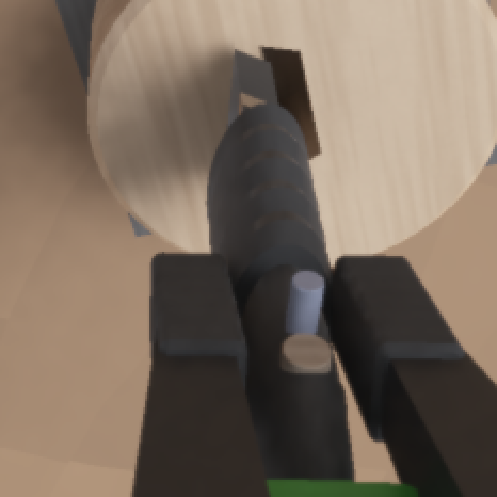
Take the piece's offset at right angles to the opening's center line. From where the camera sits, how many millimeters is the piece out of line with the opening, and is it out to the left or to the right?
4.7 mm, to the left

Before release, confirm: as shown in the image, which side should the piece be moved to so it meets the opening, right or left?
Right

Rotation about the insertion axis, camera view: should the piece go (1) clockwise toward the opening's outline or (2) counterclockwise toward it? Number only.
2
